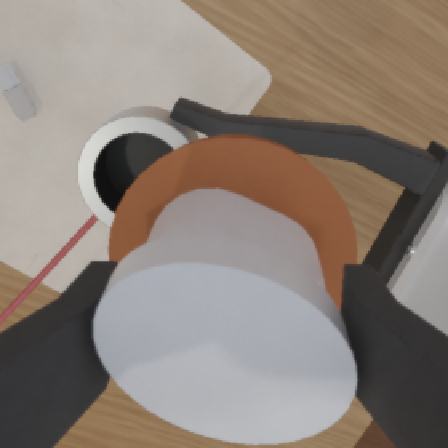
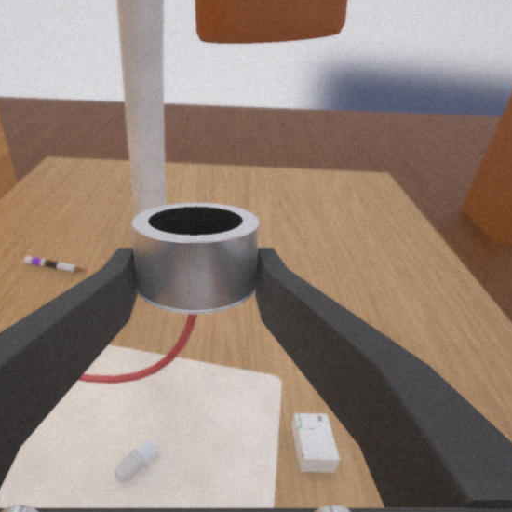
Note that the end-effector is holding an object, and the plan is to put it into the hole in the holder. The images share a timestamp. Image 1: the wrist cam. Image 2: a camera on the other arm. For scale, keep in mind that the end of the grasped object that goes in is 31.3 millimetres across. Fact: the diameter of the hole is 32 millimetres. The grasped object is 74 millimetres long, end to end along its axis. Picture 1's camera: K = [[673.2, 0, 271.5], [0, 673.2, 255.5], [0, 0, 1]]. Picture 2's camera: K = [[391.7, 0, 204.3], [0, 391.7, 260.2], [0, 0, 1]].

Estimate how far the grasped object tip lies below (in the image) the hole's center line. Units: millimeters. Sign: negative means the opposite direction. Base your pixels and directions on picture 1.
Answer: -2.1

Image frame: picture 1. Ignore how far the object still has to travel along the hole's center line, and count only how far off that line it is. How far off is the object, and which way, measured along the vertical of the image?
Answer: 2.1 mm toward the top

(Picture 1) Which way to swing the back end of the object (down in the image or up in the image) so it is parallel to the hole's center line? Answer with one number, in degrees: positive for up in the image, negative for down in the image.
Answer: 2.4
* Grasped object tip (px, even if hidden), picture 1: (236, 215)
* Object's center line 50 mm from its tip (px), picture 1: (231, 297)
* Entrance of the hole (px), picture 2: (195, 219)
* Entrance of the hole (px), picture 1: (139, 178)
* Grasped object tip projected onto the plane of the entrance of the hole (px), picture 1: (239, 171)
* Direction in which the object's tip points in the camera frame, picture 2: [0.04, 0.91, 0.42]
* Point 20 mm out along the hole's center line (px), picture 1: (130, 194)
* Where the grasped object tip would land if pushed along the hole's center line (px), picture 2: (256, 253)
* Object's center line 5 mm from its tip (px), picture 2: (269, 10)
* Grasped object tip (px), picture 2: (268, 37)
